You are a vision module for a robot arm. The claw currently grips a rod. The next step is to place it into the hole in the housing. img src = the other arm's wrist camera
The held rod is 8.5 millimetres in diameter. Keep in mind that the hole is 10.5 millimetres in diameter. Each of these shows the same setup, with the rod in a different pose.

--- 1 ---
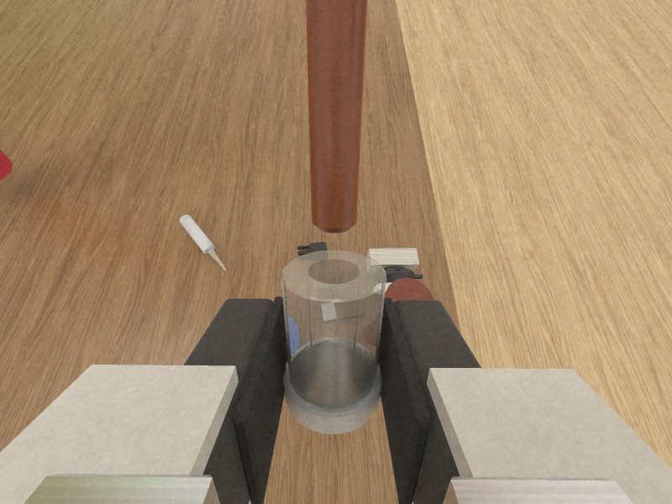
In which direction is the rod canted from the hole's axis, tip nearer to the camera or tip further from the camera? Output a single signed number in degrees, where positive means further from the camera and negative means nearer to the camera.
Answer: 0
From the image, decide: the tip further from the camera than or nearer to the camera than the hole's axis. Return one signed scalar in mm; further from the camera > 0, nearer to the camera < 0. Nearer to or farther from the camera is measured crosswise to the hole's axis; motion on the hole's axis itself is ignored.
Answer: 0
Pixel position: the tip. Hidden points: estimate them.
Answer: (334, 227)
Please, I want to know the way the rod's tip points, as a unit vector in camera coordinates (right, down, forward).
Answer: [-0.01, 0.90, 0.43]
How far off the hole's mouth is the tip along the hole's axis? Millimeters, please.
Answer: 9 mm

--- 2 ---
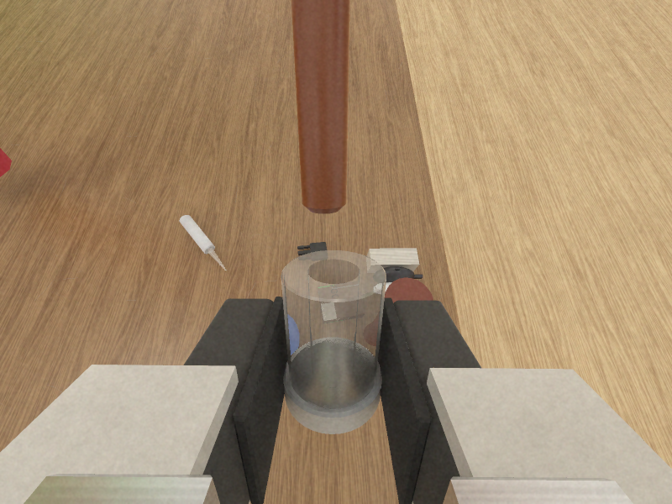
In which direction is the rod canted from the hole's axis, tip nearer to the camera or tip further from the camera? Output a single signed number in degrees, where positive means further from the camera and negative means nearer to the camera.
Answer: 1
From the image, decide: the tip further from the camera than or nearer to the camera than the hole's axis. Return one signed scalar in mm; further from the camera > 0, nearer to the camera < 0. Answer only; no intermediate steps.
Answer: 3
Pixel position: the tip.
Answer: (324, 209)
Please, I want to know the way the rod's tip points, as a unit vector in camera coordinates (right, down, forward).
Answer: [0.00, 0.90, 0.44]
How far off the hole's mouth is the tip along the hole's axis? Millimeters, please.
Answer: 12 mm

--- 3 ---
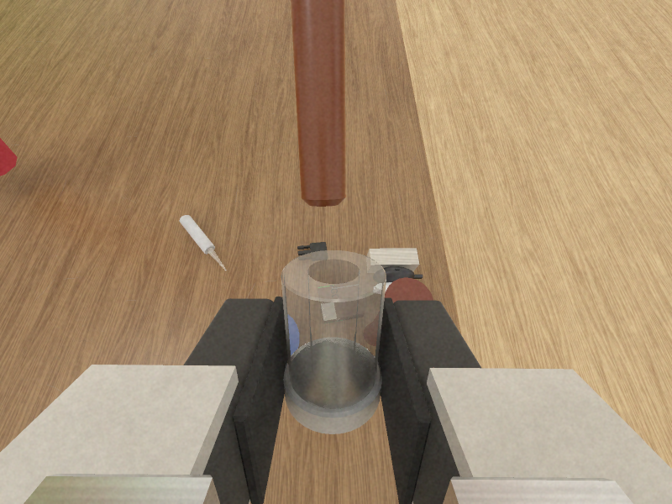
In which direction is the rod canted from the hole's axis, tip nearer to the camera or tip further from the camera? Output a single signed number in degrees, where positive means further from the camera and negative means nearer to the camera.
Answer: -8
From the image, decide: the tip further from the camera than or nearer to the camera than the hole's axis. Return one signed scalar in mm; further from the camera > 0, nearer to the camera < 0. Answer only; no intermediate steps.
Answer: 3
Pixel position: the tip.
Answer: (323, 204)
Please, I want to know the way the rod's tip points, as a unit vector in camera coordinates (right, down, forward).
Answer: [0.02, 0.95, 0.30]
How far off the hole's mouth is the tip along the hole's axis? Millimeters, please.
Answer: 13 mm

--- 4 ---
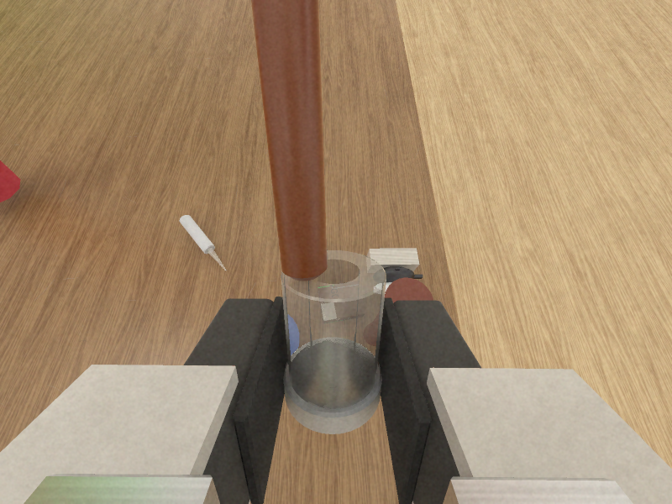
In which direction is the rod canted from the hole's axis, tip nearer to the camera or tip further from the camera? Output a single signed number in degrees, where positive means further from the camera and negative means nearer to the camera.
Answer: 0
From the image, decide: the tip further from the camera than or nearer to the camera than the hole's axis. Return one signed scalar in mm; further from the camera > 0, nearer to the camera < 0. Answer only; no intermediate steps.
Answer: -3
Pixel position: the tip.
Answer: (305, 273)
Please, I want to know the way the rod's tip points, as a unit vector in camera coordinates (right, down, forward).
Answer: [0.02, 0.90, 0.43]
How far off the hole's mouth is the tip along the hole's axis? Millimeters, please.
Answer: 1 mm

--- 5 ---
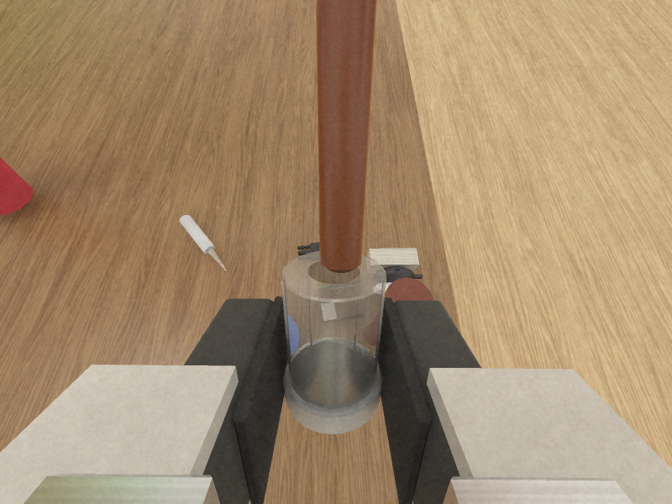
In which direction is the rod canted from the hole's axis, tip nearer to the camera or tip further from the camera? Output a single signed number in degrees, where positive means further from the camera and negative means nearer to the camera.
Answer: 0
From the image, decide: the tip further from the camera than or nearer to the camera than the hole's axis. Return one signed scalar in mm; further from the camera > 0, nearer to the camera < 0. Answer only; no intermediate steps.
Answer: 1
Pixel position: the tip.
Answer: (340, 266)
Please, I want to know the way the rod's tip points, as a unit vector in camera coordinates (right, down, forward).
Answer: [-0.01, 0.90, 0.43]
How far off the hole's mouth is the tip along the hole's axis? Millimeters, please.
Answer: 0 mm

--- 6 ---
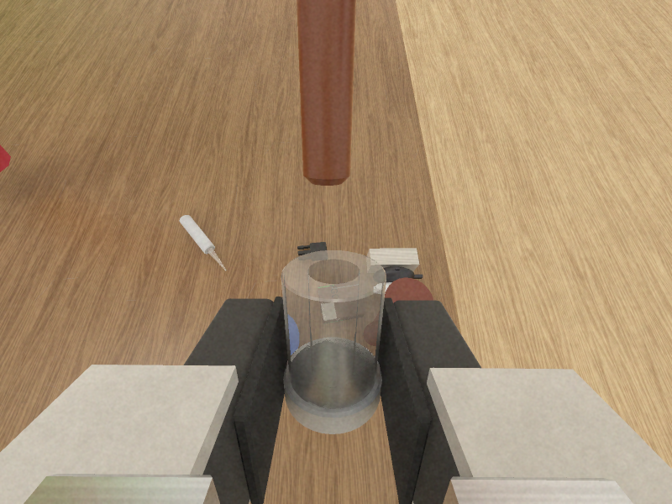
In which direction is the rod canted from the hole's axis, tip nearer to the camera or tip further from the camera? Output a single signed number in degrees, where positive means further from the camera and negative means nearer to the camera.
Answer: 0
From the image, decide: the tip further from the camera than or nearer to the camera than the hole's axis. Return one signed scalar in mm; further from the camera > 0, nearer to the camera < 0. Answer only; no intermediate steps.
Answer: 2
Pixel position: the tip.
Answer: (326, 182)
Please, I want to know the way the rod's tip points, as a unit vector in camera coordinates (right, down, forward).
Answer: [-0.01, 0.90, 0.43]
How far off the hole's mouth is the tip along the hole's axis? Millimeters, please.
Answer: 17 mm

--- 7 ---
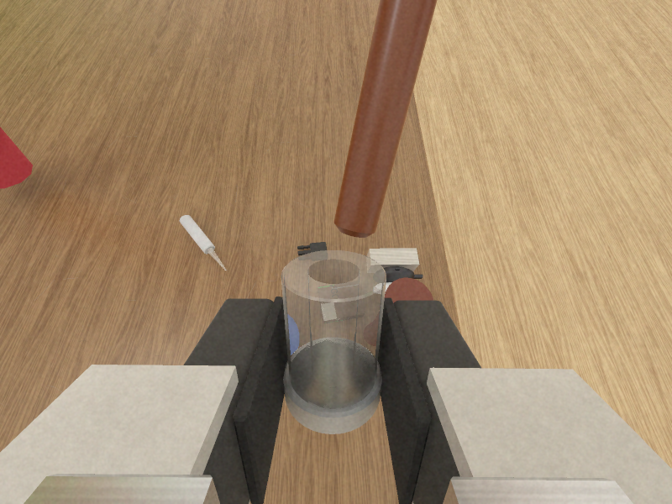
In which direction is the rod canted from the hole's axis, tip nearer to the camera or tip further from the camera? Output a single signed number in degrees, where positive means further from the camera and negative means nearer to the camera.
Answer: -6
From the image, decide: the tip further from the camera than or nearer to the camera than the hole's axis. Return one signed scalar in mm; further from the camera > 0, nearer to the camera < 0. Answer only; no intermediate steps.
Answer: 2
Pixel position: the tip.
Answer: (353, 232)
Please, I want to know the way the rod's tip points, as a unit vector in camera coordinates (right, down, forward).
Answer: [-0.20, 0.92, 0.34]
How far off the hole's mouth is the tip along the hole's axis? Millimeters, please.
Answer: 7 mm
